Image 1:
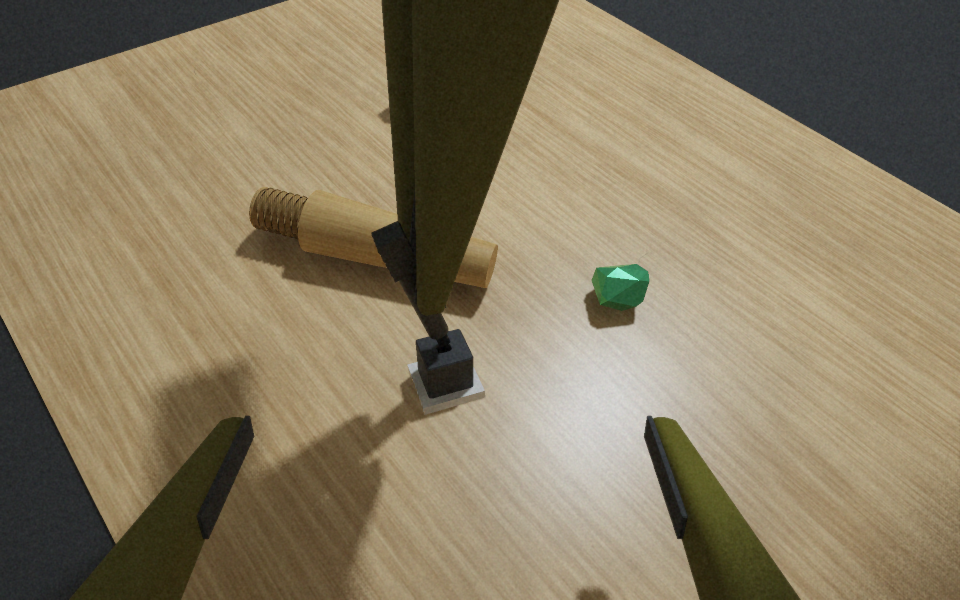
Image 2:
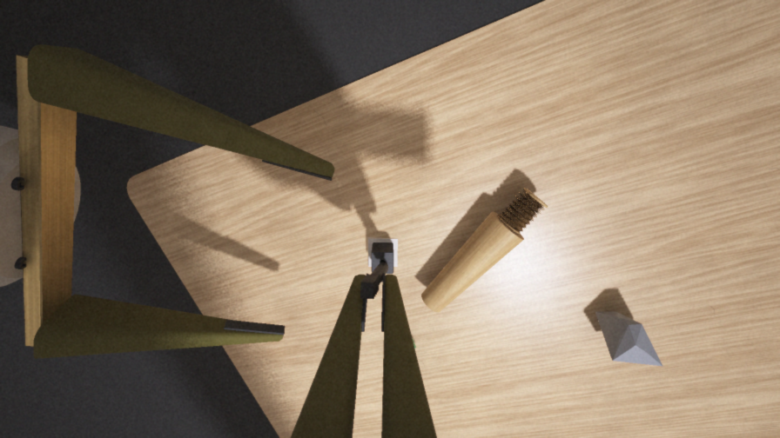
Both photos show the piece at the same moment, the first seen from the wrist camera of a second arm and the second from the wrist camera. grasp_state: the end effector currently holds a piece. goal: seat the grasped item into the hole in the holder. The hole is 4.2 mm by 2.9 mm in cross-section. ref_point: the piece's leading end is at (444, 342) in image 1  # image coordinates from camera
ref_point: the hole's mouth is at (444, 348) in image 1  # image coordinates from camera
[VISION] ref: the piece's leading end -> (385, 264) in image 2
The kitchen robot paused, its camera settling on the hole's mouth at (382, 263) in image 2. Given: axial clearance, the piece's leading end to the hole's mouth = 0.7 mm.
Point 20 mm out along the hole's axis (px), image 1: (441, 300)
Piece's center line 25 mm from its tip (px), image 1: (421, 298)
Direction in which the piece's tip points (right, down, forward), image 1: [0.21, 0.54, 0.82]
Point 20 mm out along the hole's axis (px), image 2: (381, 281)
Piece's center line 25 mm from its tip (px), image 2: (378, 274)
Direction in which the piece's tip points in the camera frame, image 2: [0.13, -0.06, 0.99]
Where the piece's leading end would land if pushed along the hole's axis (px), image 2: (385, 264)
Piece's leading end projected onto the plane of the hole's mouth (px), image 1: (444, 344)

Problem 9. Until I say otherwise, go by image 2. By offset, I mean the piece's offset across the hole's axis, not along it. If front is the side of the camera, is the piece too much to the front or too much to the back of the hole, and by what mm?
Too much to the back, 0.6 mm.

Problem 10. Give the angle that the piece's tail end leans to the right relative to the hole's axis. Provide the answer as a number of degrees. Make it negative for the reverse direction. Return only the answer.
-8.2

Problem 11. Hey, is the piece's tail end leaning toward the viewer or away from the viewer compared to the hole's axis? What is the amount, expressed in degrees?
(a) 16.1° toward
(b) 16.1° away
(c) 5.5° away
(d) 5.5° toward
a

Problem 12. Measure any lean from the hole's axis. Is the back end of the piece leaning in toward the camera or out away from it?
toward

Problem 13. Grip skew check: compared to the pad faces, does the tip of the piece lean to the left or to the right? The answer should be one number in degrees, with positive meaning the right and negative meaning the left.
7.6
